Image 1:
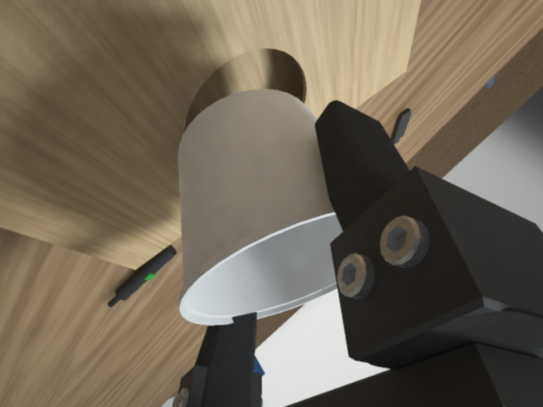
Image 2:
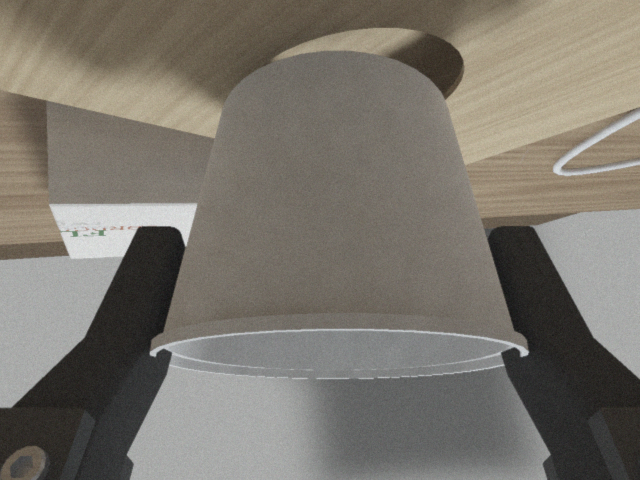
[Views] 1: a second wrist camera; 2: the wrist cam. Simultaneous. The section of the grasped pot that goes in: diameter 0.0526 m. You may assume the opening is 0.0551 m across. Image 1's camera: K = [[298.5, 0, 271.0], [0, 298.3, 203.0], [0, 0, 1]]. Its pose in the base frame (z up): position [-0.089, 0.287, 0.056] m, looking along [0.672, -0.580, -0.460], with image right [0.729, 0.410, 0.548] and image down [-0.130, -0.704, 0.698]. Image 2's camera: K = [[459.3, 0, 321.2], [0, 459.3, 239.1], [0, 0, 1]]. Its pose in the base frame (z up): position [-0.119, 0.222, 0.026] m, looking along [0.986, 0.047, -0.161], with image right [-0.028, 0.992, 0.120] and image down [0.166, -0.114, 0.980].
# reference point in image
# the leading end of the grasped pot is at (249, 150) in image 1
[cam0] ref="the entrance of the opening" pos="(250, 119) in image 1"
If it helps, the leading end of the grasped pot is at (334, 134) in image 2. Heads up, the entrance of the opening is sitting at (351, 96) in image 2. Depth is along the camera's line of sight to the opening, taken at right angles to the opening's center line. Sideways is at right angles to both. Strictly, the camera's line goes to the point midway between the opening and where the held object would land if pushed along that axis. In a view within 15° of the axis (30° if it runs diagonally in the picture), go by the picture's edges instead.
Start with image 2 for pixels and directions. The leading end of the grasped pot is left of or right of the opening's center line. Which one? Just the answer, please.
Left
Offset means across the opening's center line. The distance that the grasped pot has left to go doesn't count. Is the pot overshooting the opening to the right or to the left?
left
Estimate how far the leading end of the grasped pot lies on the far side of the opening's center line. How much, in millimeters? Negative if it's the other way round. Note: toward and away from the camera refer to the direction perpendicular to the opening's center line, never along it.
-6
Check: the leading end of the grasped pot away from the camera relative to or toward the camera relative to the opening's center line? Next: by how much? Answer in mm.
6 mm toward
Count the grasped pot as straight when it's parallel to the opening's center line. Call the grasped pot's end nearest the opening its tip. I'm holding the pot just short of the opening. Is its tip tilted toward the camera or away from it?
Away from the camera.
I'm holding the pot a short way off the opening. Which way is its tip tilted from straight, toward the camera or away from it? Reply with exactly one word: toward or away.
away
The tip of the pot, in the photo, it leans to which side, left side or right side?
right
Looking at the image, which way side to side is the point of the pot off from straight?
Right
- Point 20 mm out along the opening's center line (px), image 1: (278, 150)
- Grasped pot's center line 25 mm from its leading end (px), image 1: (271, 202)
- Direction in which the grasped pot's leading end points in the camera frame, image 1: [-0.33, -0.79, 0.52]
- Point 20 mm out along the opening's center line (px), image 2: (362, 171)
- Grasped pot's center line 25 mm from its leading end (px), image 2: (335, 231)
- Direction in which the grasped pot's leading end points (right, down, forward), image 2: [0.00, -0.93, 0.37]
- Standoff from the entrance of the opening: 12 mm
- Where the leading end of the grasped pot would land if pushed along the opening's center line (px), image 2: (327, 88)
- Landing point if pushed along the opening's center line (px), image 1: (234, 132)
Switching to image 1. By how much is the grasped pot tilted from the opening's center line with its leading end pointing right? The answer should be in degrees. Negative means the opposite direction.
13
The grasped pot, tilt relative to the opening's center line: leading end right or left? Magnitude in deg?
13 deg right
